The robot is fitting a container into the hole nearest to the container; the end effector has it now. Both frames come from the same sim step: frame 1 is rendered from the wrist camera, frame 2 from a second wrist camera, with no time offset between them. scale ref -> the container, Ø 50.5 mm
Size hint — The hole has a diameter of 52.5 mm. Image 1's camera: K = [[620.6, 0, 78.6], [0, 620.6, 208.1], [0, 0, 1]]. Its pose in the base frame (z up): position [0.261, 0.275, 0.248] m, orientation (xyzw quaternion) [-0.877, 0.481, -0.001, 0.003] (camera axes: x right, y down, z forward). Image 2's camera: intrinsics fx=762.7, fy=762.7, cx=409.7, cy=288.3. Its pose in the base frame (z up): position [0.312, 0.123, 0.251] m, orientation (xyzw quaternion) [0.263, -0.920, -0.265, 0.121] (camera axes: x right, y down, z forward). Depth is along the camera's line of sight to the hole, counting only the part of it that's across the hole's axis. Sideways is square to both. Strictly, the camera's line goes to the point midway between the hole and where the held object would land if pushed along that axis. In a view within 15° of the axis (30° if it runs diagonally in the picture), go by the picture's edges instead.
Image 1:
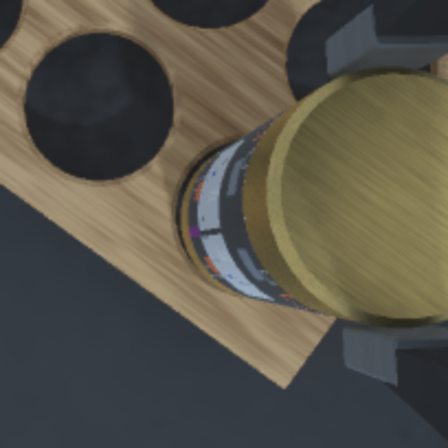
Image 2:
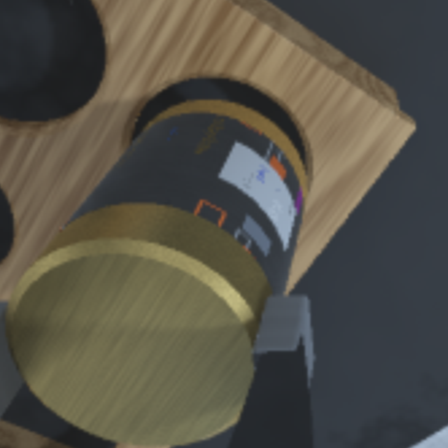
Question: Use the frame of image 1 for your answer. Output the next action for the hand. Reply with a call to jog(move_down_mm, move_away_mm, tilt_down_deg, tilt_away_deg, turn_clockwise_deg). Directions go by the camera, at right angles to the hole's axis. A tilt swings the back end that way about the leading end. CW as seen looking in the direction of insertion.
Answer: jog(-1.6, 1.5, 4, -2, 0)
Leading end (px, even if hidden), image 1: [256, 220]
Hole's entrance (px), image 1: [253, 215]
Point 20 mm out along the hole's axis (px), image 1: [271, 215]
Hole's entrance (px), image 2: [218, 165]
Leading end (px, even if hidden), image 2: [220, 182]
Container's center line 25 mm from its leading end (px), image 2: [202, 220]
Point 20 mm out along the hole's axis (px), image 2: [209, 195]
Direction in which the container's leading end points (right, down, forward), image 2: [-0.02, -0.52, 0.85]
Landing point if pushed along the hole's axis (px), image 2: [224, 169]
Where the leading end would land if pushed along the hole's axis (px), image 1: [249, 219]
